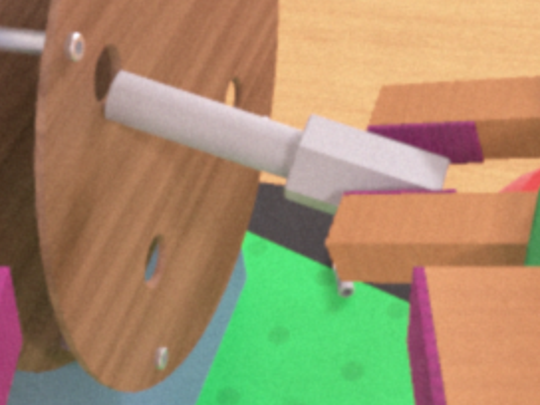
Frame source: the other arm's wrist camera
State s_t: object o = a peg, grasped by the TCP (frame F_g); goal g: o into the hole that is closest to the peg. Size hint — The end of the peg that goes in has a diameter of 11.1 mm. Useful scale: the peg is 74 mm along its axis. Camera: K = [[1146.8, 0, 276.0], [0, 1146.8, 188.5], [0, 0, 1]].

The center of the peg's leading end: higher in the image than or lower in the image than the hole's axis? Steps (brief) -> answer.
Leading end at (114, 94), hole at (108, 75)
Gap along the axis ≈ 1.6 mm
Pushed straight in, it lands at (108, 94)
Its miss has a component of 18.0 px toward the bottom of the picture
Scale that way ≈ 4.57 px/mm
Offset = 18.0 / 4.57 = 3.9 mm
Final answer: Lower
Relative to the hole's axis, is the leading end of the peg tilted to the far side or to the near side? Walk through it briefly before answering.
If it were straight, the peg would be seen about 66° from end-on
It's seen about 77° from end-on
Its back end leans 77 - 66 = 11° to the far side, so its leading end points to the near side
Final answer: Near side
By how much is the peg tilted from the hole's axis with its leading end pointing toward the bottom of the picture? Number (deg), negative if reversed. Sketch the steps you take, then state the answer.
Leading end at (114, 94)
50 mm back along its center line: (330, 167)
If it were straight, that would be at (335, 122)
The difference has a component of 46.1 px toward the bottom of the picture
At about 4.72 px/mm, that's 46.1 / 4.72 = 9.8 mm
Its back end leans asin(9.8 / 50) = 11° that way, so its leading end points toward the top of the picture
Final answer: -11
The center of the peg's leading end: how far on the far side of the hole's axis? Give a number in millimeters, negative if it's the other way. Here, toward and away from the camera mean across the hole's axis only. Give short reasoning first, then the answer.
Leading end at (114, 94), hole at (108, 75)
Gap along the axis ≈ 1.6 mm
Pushed straight in, it lands at (108, 94)
Its miss has a component of 1.9 px to the far side
Scale that way ≈ 1.92 px/mm
Offset = 1.9 / 1.92 = 1.0 mm
Final answer: 1.0
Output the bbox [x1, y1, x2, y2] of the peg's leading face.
[105, 70, 124, 118]
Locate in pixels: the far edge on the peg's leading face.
(121, 94)
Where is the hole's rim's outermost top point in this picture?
(111, 48)
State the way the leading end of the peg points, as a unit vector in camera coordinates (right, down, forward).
[-0.94, -0.32, 0.08]
